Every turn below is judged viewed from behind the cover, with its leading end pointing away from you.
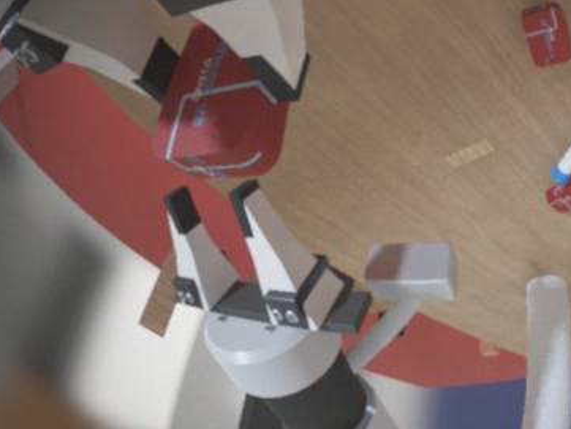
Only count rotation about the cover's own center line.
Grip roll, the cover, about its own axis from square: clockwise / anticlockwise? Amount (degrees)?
Anticlockwise, 3.4°
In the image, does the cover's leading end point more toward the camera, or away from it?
Away
